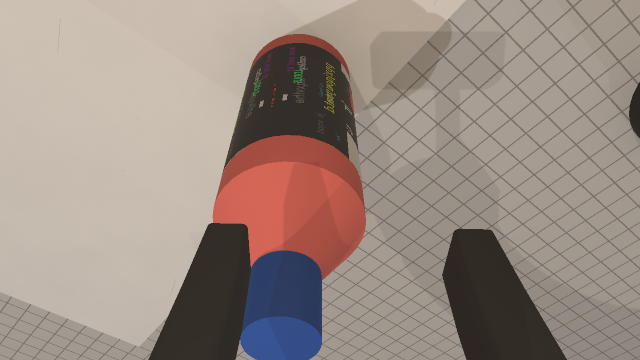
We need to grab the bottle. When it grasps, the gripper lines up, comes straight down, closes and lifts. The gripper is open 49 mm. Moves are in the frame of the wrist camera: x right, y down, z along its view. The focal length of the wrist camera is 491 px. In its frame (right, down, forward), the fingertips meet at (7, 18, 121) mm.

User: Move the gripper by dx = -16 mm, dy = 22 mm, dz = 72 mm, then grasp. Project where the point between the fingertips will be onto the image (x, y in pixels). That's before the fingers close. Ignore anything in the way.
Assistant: (296, 281)

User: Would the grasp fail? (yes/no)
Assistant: no
